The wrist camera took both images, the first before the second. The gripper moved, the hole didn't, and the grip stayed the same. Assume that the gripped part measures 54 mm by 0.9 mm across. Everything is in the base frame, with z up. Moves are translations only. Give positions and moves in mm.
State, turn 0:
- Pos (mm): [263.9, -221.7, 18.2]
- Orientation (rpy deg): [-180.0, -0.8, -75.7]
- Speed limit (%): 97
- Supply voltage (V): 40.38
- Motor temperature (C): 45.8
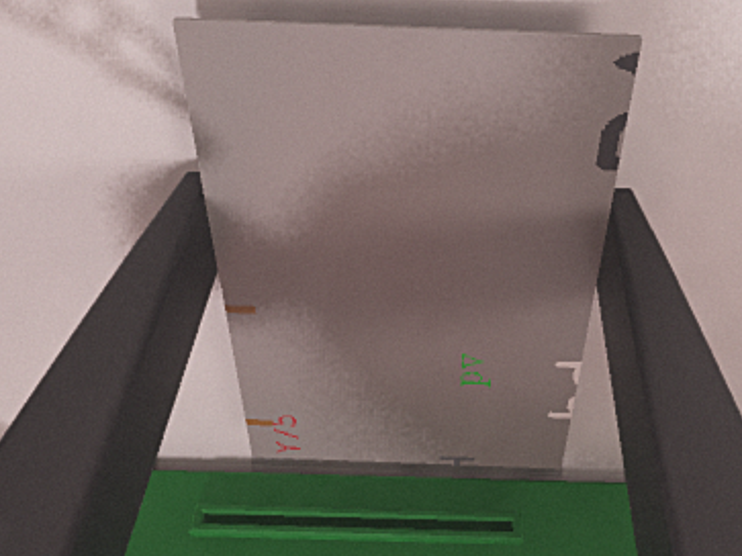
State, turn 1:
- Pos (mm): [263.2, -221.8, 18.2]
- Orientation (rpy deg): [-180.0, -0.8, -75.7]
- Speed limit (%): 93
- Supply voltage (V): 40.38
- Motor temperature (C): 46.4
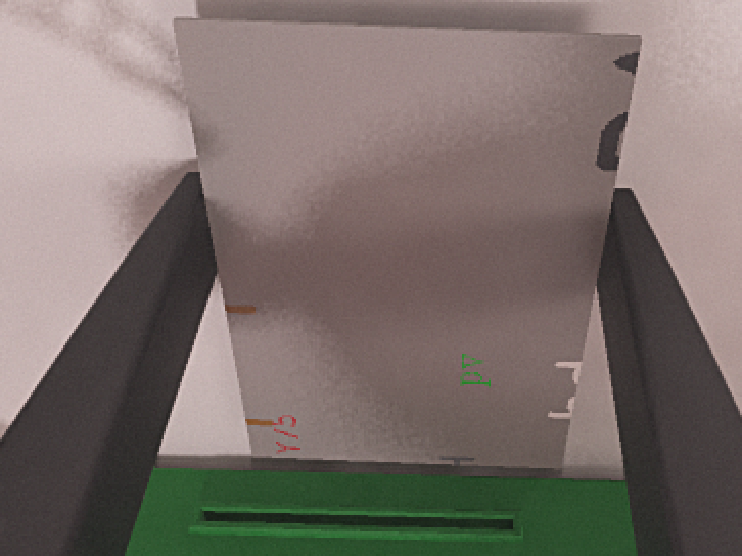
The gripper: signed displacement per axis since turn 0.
[-0.7, -0.1, 0.0]
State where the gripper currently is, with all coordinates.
[263.2, -221.8, 18.2]
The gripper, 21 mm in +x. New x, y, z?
[284.2, -221.8, 18.2]
